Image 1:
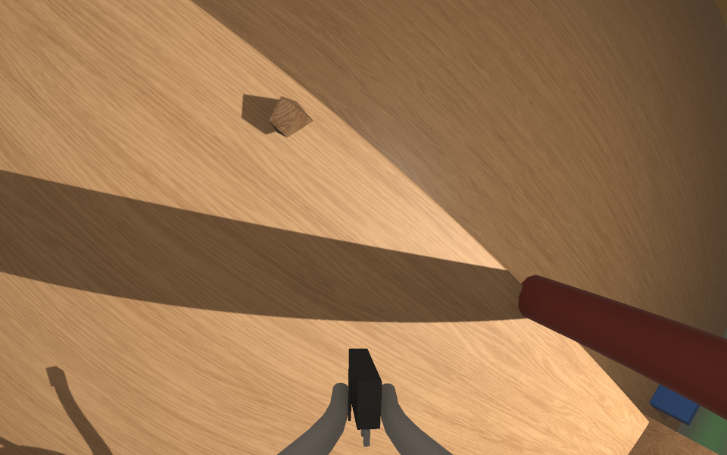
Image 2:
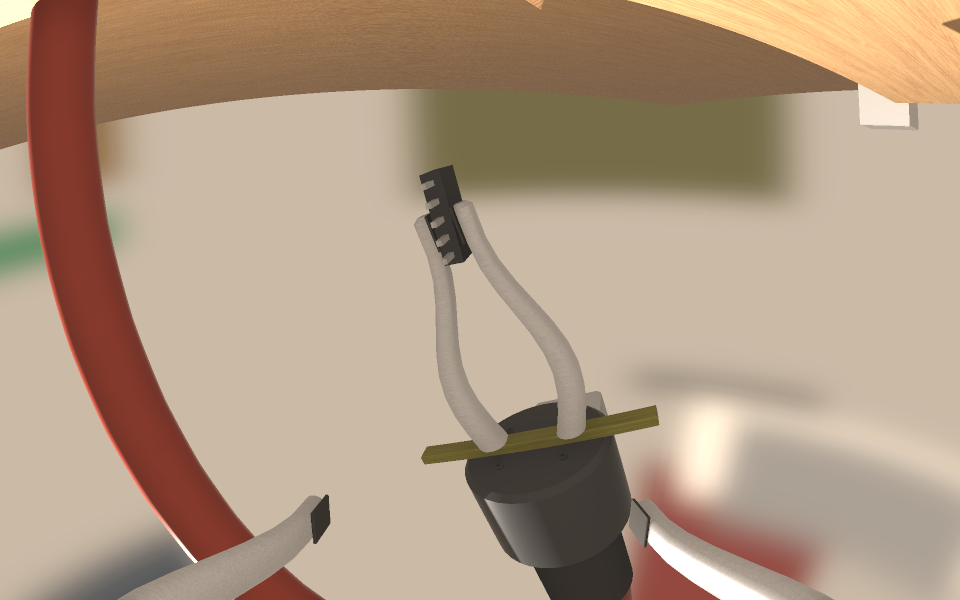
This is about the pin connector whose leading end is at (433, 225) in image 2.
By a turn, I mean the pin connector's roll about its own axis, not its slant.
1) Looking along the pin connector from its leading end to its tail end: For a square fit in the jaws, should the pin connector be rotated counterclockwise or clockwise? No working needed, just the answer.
Counterclockwise

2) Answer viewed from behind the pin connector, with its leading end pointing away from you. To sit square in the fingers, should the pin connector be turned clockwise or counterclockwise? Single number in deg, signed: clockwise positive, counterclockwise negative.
6.5

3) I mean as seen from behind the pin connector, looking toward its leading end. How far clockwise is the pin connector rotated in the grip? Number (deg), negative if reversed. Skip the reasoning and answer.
-6.5

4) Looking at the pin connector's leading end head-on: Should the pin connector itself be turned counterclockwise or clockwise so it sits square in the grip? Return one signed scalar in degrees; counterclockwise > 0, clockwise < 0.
6.5
